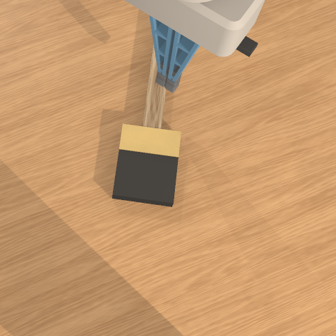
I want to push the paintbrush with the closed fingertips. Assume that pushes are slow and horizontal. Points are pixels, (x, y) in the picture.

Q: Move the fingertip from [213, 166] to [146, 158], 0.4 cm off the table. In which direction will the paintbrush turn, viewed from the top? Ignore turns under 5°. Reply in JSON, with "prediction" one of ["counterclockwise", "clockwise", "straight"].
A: {"prediction": "clockwise"}

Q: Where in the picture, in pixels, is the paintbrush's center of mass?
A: [151, 128]

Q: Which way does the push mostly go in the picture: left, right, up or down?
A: left
